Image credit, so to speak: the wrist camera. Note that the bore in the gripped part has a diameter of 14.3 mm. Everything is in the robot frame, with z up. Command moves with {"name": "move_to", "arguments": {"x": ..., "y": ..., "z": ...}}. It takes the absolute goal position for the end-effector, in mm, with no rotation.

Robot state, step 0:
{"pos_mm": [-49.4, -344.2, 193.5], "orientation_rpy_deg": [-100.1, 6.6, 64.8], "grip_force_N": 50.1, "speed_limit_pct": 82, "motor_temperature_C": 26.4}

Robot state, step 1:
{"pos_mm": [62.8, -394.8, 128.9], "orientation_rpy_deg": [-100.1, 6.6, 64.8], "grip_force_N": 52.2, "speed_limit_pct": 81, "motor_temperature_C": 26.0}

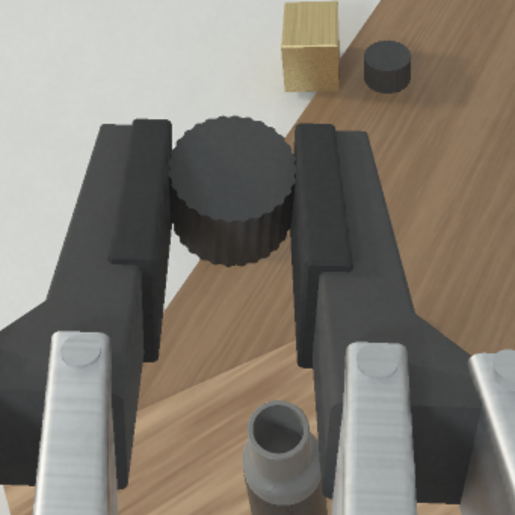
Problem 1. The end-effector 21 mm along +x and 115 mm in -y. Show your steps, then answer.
Now at [62.8, -394.8, 128.9]
Move by [21.0, -115.0, 0.0]
x: 62.8 + 21.0 = 83.8
y: -394.8 - 115.0 = -509.8
z: 128.9 + 0.0 = 128.9
Answer: {"name": "move_to", "arguments": {"x": 83.8, "y": -509.8, "z": 128.9}}
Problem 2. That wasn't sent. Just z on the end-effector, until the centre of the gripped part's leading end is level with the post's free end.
{"name": "move_to", "arguments": {"x": 62.8, "y": -394.8, "z": 54.0}}
